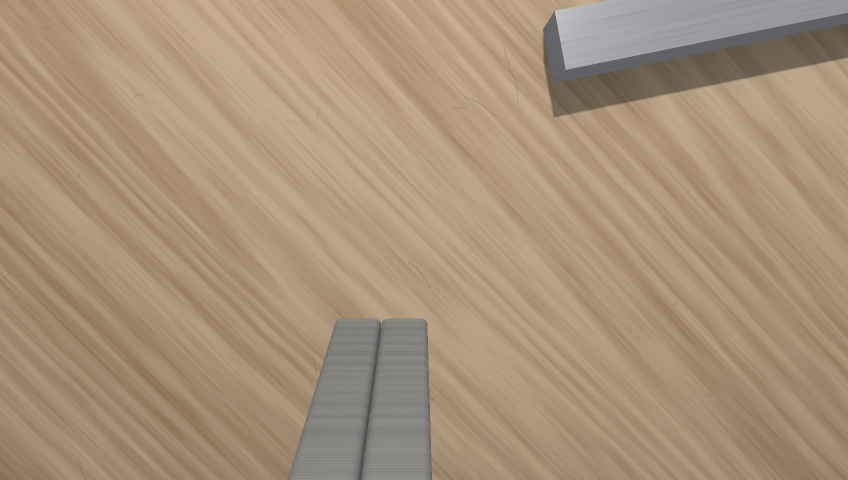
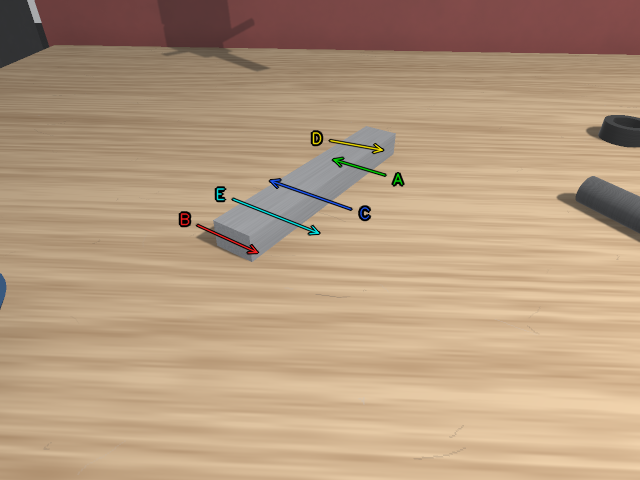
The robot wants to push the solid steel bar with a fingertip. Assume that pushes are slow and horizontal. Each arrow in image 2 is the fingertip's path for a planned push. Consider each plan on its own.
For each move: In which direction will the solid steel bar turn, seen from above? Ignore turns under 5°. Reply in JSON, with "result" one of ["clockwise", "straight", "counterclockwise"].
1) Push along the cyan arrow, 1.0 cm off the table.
{"result": "counterclockwise"}
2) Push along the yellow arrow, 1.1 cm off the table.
{"result": "clockwise"}
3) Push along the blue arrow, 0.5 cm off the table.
{"result": "clockwise"}
